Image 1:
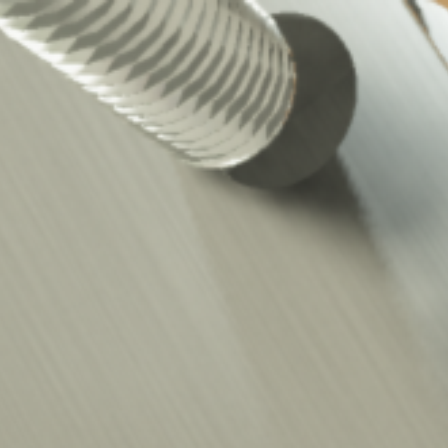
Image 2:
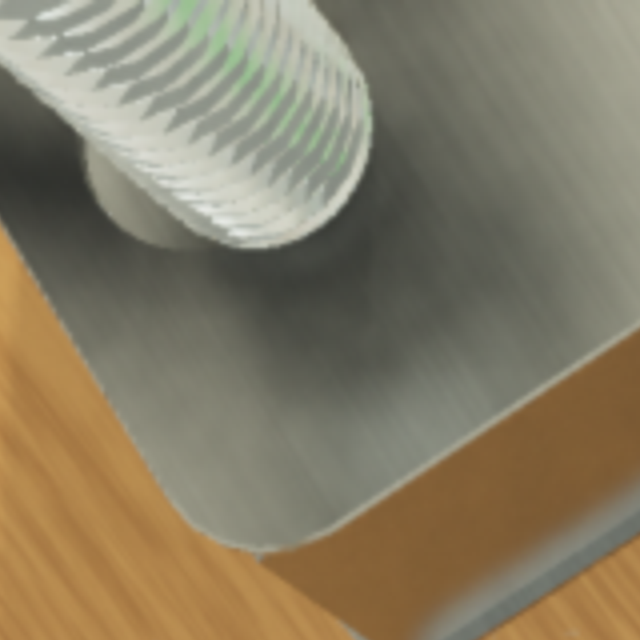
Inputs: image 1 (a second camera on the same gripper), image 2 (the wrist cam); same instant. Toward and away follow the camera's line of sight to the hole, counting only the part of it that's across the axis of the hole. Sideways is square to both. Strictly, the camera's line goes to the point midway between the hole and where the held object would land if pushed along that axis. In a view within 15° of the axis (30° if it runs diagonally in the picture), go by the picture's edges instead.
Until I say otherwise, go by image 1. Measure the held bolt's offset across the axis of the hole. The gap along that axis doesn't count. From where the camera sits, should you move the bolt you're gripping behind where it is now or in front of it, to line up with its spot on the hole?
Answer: In front

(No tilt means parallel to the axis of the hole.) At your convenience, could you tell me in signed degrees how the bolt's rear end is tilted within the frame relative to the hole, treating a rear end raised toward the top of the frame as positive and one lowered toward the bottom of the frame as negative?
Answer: +3°

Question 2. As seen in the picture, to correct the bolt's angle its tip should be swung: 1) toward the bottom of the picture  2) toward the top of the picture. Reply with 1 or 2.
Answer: 2

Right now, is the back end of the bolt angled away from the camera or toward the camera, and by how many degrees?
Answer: Toward the camera, 2 degrees

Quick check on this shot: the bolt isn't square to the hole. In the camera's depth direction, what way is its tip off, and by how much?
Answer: Away from the camera, 2°

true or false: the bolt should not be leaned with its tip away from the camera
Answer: true
